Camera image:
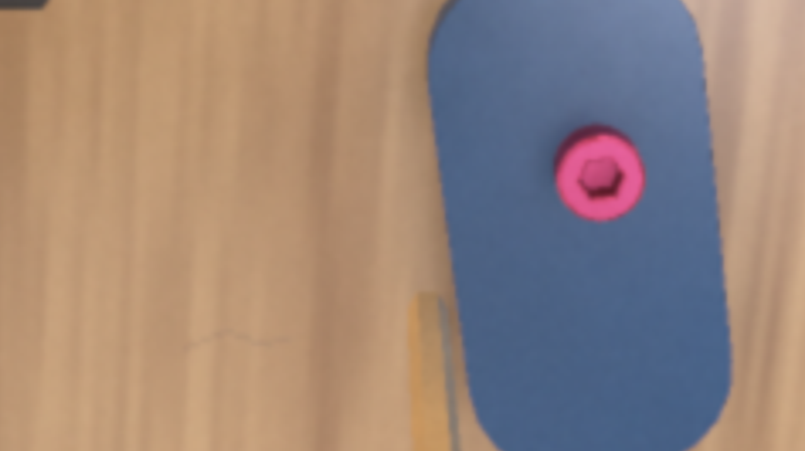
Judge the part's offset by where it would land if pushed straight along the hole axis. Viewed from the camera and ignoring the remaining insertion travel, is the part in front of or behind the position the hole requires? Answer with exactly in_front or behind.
behind

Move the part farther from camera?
No

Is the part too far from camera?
Yes

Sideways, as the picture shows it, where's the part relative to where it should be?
Too far left

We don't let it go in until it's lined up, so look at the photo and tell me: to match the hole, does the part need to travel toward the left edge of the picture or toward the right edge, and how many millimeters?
Toward the right edge, 17 mm

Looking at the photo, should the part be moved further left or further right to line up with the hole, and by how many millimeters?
Further right, 17 mm
